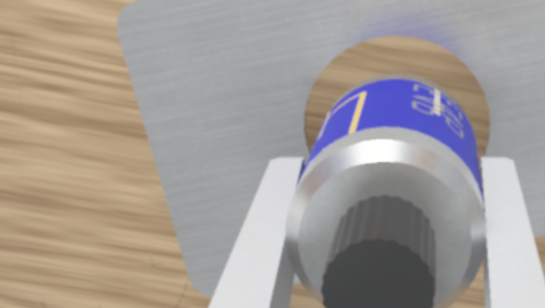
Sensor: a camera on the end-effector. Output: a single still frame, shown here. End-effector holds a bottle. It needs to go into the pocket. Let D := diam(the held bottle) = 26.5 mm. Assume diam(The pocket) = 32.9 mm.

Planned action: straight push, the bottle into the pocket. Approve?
Yes. It's lined up and straight, so guide it straight in.
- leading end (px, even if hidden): (398, 145)
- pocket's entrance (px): (397, 126)
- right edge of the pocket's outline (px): (489, 139)
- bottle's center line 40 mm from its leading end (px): (382, 259)
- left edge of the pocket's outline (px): (304, 113)
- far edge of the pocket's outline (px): (384, 212)
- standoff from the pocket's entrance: 5.2 mm
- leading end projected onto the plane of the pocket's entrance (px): (399, 134)
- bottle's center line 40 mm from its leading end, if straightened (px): (382, 259)
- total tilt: 0.0°
